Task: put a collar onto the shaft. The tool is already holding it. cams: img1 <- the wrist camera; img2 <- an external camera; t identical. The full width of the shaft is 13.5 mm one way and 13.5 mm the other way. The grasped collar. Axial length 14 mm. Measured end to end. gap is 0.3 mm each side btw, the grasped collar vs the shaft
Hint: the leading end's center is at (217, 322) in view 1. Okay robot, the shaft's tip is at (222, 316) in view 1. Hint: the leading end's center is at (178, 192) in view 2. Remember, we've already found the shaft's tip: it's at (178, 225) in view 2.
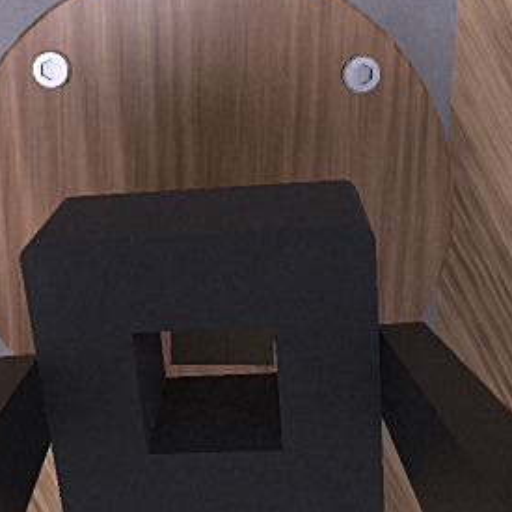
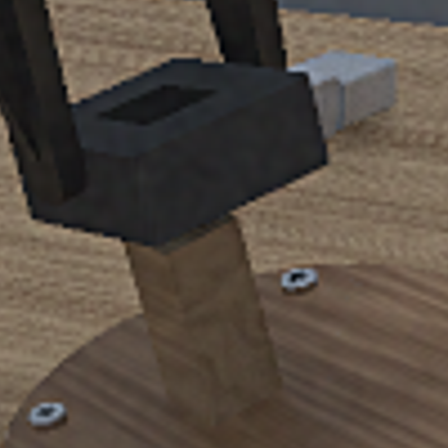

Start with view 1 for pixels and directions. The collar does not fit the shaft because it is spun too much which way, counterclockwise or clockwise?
counterclockwise

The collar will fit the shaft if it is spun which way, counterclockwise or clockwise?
clockwise
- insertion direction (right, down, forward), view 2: [0.29, 0.86, 0.42]
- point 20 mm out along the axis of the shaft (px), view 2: (146, 110)

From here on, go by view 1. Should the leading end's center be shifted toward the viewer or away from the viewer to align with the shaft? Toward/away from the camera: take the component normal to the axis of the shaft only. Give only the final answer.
away

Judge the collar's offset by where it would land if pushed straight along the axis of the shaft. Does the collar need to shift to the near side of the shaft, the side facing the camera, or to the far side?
far
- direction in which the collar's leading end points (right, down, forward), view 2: [0.27, 0.91, 0.30]
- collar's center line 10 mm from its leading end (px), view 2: (162, 131)
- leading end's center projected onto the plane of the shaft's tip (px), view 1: (217, 304)
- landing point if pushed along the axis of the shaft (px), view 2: (187, 225)

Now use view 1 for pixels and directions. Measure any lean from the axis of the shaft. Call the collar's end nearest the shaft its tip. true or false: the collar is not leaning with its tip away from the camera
true

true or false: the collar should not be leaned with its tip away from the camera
false
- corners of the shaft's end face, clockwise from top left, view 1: (170, 265), (276, 266), (273, 365), (170, 364)

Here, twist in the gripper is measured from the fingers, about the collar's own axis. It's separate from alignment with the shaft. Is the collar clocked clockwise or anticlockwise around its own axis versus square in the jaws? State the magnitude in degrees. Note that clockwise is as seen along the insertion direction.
0°

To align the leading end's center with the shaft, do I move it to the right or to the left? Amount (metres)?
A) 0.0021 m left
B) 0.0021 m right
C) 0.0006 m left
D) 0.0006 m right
D

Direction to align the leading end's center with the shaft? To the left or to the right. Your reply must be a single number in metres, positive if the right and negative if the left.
0.0006
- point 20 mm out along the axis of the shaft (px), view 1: (225, 392)

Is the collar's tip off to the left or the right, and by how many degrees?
The right, 4°

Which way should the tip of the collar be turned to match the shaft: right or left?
Left
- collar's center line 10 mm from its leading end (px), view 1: (211, 368)
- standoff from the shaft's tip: 0.0059 m

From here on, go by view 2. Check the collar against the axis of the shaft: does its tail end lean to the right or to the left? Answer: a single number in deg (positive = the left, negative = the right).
-1

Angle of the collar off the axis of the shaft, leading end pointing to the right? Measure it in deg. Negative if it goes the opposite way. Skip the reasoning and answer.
-1
